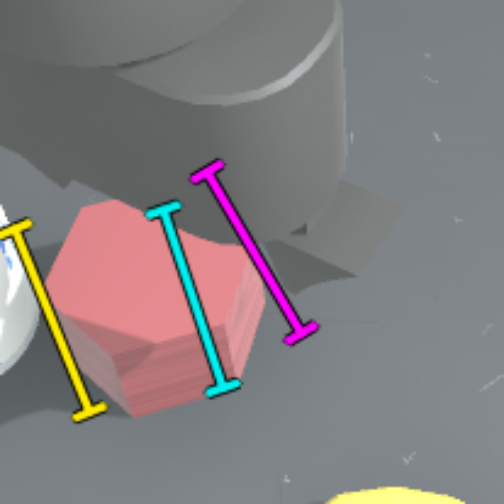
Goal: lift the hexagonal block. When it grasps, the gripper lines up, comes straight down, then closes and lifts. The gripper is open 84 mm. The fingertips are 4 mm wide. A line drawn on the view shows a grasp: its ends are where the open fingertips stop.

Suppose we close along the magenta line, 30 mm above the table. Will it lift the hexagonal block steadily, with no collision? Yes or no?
No
